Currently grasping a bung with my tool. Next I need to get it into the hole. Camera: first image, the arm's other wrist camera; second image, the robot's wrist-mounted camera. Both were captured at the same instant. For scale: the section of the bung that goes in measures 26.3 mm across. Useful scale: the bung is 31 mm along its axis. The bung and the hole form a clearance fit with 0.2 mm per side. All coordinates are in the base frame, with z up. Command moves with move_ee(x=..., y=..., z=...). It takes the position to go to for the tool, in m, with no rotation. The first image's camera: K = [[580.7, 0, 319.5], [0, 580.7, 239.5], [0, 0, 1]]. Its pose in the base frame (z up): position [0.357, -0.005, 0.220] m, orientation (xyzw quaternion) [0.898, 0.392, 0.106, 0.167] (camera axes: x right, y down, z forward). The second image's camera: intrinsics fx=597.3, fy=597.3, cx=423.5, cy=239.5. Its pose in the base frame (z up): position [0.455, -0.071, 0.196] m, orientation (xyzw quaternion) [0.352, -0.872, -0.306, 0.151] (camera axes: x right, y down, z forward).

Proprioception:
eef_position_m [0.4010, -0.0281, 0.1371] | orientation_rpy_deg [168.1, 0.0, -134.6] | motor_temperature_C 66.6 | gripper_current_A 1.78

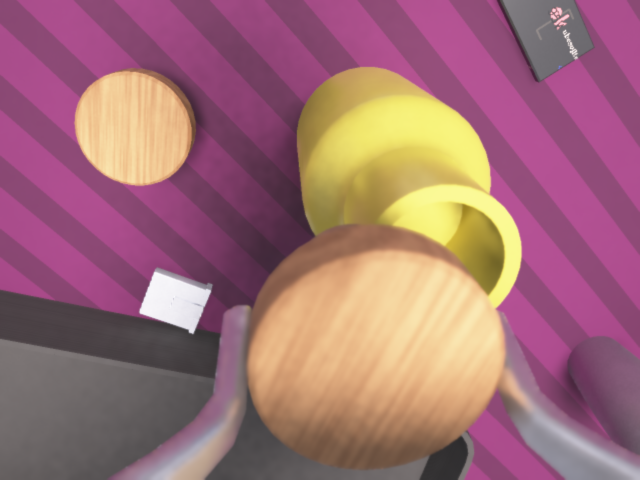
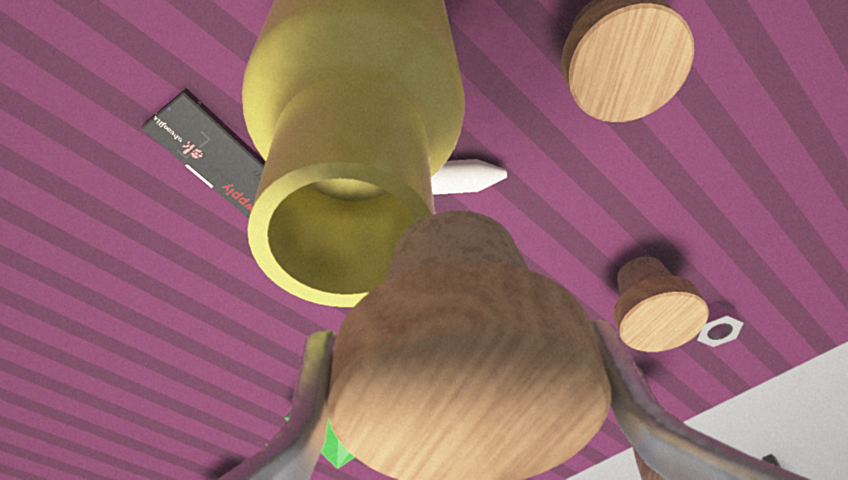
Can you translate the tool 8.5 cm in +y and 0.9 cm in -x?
move_ee(x=0.3920, y=0.0569, z=0.1371)

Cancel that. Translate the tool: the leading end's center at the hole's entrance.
move_ee(x=0.4144, y=-0.0145, z=0.1312)
